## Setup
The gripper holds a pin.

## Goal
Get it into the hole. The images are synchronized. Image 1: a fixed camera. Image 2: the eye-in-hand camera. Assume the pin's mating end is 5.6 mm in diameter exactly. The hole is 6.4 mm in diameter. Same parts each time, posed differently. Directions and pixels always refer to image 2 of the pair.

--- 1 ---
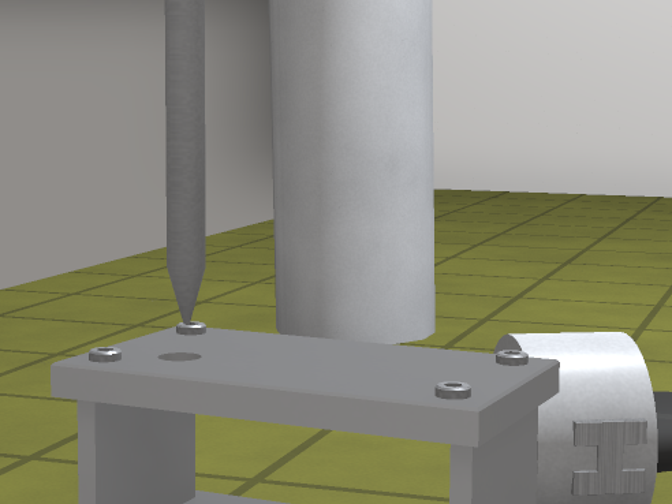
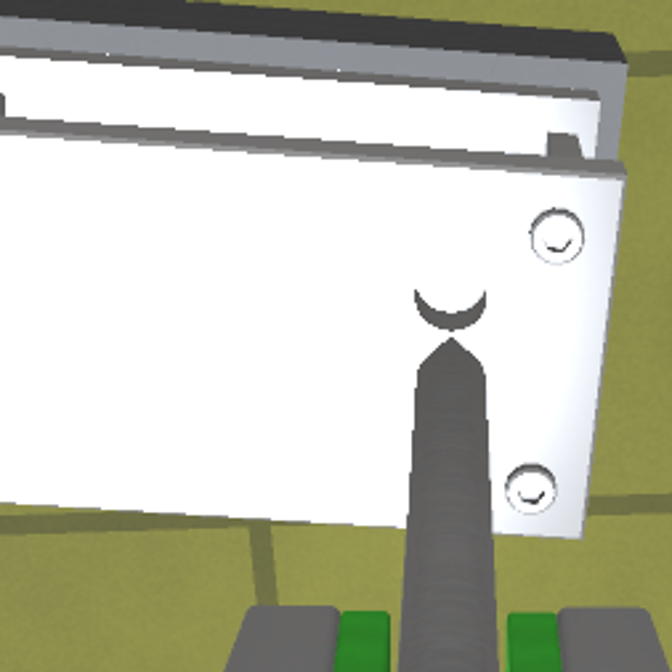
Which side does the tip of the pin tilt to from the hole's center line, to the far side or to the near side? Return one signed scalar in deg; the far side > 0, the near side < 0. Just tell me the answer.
0
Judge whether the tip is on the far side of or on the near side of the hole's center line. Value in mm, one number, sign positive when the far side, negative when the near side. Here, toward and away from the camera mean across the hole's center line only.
+2
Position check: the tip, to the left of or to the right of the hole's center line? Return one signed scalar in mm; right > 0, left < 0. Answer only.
0

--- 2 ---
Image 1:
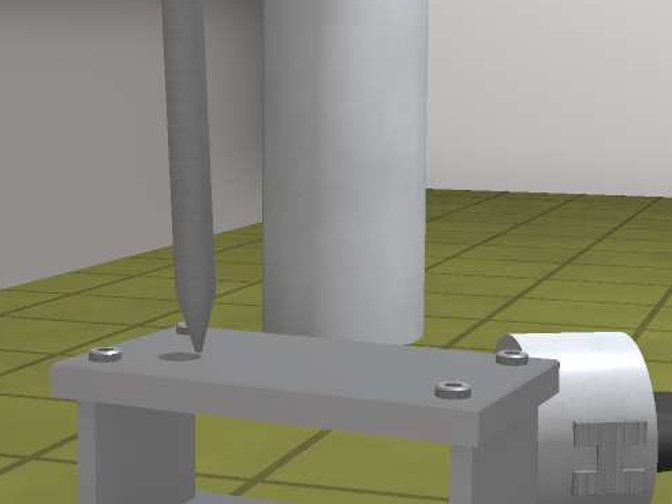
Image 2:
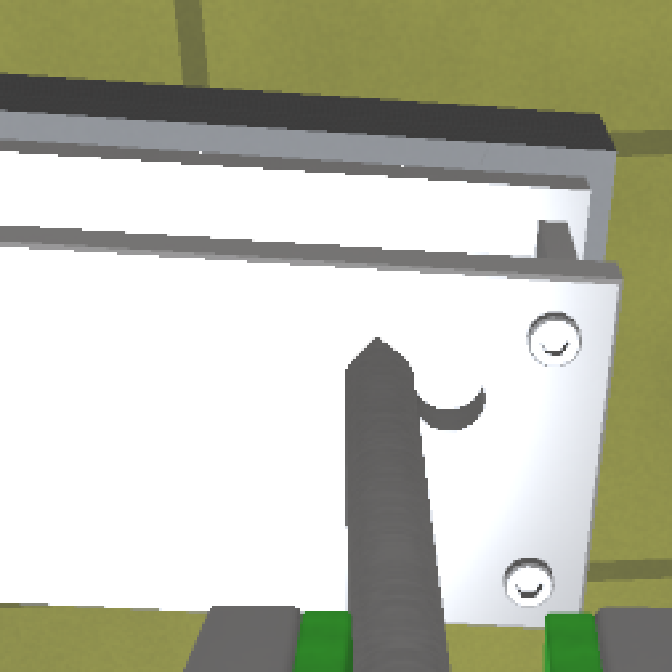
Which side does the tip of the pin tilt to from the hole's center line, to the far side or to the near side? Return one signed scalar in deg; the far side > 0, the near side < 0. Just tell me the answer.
0
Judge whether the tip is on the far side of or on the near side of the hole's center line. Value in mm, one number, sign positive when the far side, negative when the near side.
-6
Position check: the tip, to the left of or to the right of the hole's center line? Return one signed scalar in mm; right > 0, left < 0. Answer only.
-6
